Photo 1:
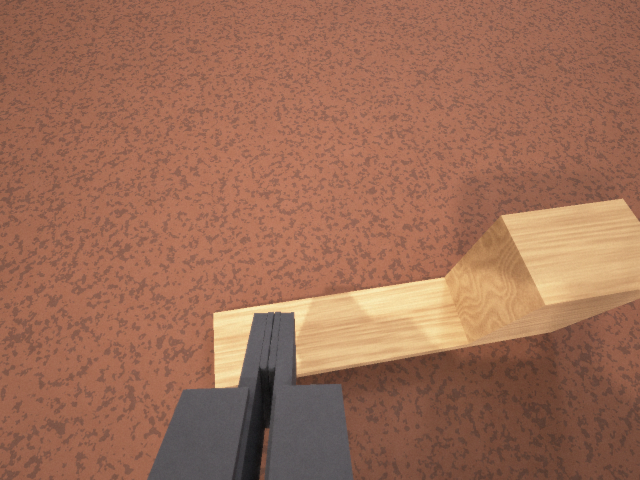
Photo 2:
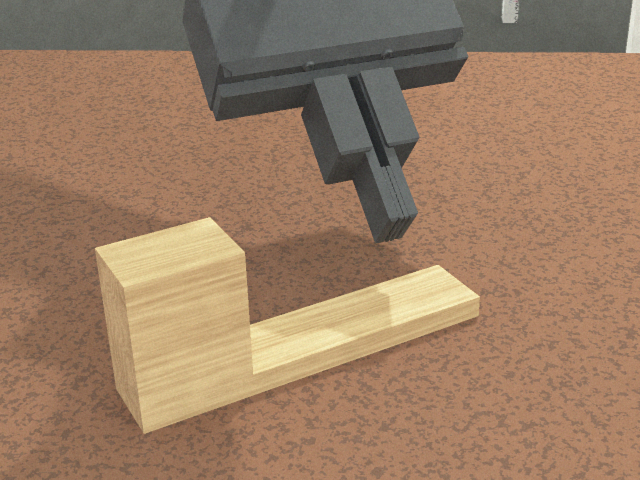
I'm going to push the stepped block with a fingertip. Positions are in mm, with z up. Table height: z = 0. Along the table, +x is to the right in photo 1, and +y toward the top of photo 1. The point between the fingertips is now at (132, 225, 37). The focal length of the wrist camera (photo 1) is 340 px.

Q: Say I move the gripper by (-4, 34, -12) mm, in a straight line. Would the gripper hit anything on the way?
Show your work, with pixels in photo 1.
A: Path of the gripper's tip: (276, 339) to (274, 257)
Height above the table: 37 mm to 25 mm
Nothing is in the way.
Answer: No.
